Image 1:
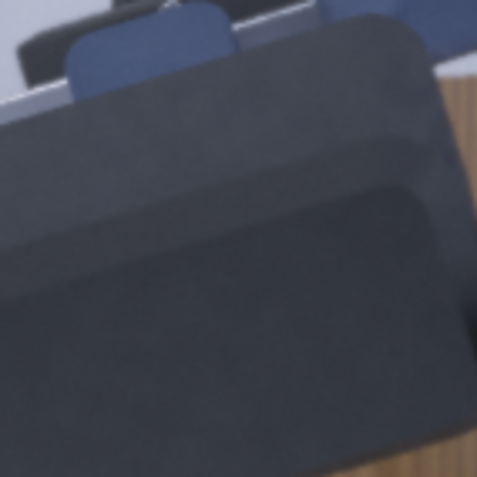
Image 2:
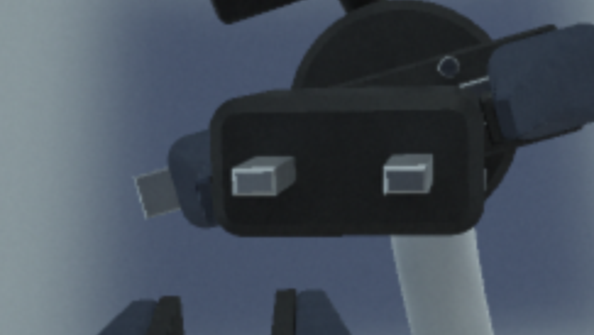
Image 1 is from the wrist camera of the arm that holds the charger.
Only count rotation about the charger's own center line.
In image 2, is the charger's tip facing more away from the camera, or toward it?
toward

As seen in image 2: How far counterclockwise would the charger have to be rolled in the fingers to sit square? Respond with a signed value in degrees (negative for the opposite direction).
14.7

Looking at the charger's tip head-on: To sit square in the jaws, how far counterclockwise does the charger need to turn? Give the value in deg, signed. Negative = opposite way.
14.7

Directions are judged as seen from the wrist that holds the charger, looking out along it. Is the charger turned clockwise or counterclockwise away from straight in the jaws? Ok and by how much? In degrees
counterclockwise, 14.7°

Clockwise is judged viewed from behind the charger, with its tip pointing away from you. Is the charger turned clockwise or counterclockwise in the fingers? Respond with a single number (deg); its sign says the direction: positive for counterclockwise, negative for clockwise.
14.7
